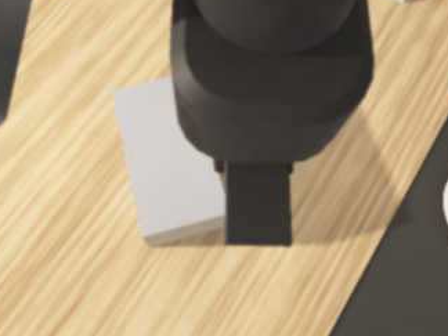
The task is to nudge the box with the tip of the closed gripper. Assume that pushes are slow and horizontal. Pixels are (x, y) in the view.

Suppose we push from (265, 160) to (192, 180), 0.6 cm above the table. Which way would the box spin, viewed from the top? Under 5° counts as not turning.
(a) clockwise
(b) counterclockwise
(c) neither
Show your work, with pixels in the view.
In the view, it goes mostly left.
The center of mass is at (170, 160). Projected to the push's height, it's at (171, 167).
The push's line passes below the center of mass.
Pushing left, below the center of mass, turns it clockwise.
Answer: a
